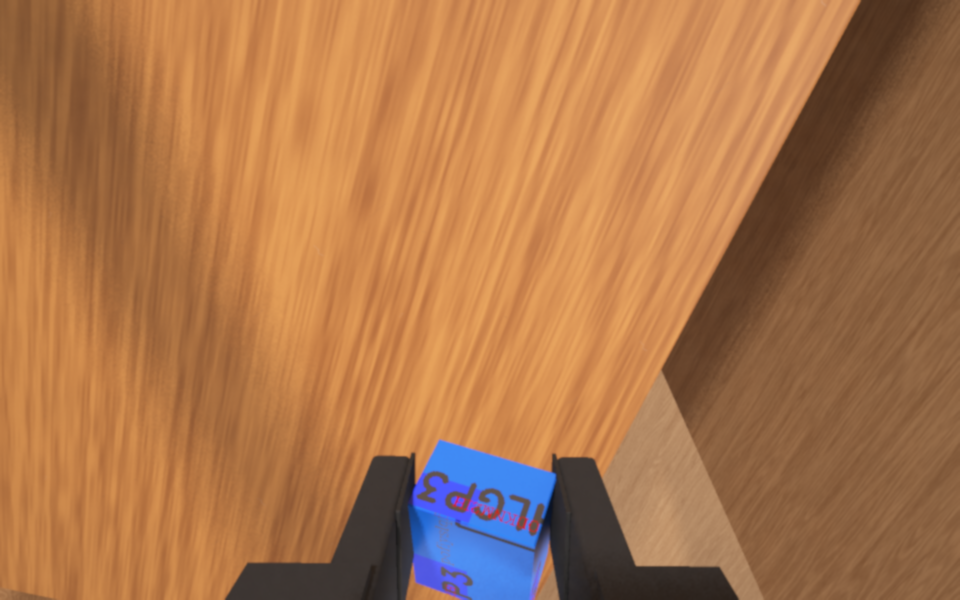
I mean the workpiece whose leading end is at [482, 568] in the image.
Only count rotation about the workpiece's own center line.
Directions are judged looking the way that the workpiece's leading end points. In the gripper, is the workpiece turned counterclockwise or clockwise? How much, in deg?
clockwise, 19 deg

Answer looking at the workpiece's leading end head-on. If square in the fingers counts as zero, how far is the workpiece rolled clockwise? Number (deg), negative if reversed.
-19
